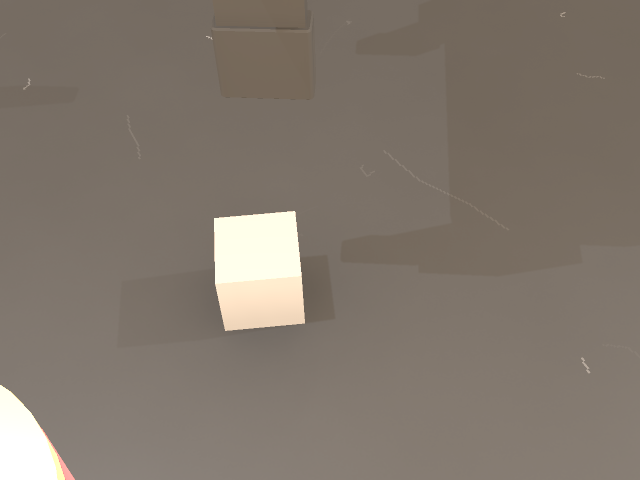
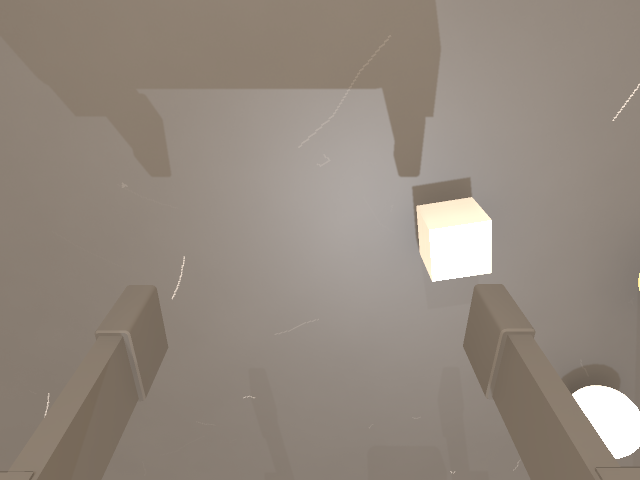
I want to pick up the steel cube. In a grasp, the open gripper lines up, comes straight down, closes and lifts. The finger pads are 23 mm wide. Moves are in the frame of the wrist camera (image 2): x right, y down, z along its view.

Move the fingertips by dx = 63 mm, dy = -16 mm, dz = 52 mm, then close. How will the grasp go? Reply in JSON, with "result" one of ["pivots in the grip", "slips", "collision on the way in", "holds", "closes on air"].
{"result": "closes on air"}

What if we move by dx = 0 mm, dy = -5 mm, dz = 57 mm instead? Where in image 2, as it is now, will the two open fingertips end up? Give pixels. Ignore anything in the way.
[208, 283] and [425, 282]

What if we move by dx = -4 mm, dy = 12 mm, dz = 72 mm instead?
[208, 316] and [410, 315]
